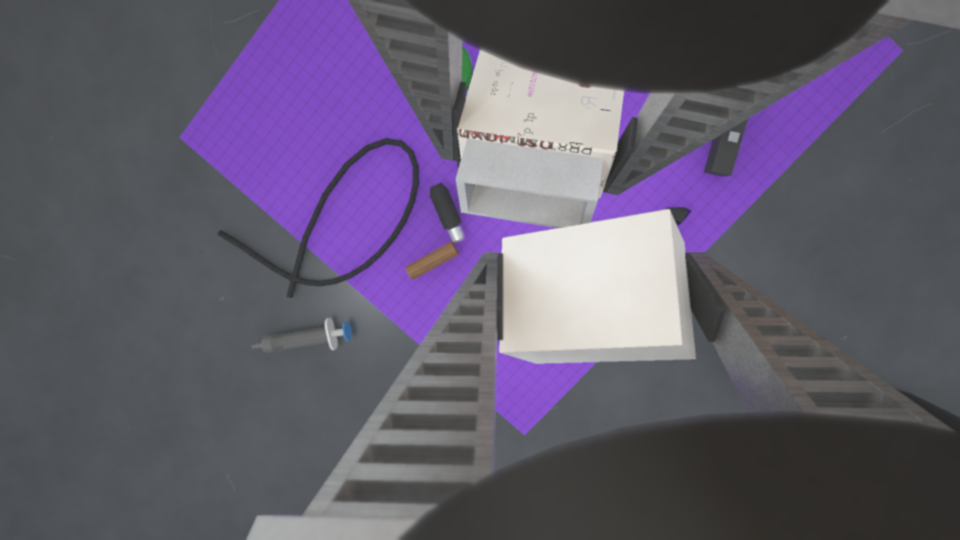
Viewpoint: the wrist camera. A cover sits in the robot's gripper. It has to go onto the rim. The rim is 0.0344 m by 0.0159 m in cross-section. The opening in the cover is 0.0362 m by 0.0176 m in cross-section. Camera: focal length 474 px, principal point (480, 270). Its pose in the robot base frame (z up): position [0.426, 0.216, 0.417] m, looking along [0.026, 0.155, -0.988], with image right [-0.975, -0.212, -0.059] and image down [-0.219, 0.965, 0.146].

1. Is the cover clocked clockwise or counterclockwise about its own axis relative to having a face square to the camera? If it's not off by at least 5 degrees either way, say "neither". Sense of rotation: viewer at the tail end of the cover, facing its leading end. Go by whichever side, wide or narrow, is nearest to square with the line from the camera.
counterclockwise
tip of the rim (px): (524, 207)
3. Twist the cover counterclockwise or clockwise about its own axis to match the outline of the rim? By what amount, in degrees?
clockwise, 27 degrees
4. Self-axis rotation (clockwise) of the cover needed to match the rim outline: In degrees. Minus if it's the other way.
27
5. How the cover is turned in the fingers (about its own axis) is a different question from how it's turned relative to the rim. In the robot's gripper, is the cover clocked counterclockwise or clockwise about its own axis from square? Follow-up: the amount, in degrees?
counterclockwise, 27 degrees
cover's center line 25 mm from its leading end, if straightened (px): (579, 334)
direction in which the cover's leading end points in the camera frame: [0.04, -0.95, 0.31]
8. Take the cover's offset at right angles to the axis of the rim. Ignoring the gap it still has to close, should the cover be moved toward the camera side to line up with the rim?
Yes
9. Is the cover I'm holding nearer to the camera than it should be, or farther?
It's farther than it should be.
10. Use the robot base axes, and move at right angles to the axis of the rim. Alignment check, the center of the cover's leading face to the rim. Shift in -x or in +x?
+x
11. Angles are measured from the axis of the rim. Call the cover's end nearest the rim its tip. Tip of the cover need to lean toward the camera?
No
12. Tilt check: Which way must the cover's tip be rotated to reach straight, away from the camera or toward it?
The tip must be rotated 6° away from the camera.
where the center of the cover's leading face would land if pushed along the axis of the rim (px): (595, 221)
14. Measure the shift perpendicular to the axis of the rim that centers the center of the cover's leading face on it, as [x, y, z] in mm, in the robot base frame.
[18.3, 0.3, -0.5]
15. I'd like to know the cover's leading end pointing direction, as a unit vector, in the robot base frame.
[0.18, -0.88, -0.44]
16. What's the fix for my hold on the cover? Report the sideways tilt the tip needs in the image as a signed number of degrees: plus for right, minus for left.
10°
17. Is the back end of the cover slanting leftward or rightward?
It slants rightward.
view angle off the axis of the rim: 59 degrees
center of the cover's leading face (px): (592, 239)
